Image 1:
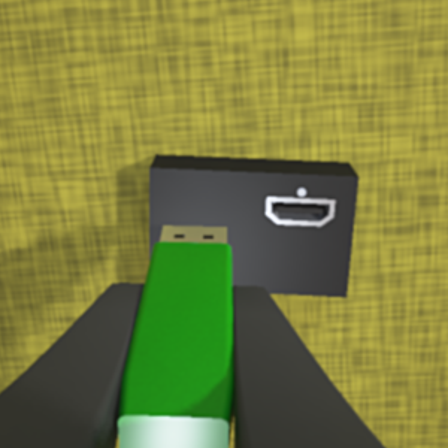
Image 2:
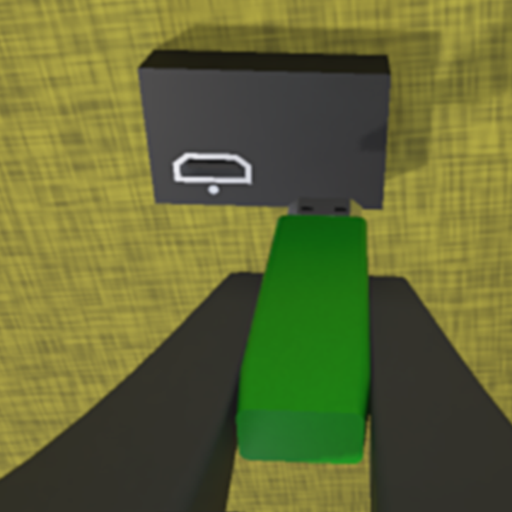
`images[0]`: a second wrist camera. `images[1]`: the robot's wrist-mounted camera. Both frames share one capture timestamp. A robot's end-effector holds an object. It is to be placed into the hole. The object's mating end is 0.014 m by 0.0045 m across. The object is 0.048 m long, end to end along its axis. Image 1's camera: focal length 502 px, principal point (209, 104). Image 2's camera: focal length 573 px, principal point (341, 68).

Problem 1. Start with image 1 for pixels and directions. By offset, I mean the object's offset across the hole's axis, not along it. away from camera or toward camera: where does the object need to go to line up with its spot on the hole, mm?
away from camera, 2 mm

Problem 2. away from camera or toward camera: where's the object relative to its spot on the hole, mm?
toward camera, 2 mm

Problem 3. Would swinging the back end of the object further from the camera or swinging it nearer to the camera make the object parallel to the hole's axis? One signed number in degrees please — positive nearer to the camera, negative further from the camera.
5

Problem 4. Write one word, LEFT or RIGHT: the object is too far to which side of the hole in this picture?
LEFT
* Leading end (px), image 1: (195, 234)
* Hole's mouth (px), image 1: (300, 211)
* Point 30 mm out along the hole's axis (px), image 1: (320, 281)
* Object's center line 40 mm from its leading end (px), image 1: (179, 386)
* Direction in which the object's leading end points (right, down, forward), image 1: [0.03, -0.31, 0.95]
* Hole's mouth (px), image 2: (212, 168)
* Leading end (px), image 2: (325, 207)
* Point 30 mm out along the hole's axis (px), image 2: (172, 268)
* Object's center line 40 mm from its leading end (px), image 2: (306, 378)
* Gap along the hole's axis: 13 mm
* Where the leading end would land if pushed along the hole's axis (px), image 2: (327, 169)
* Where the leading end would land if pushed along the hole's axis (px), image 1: (199, 209)
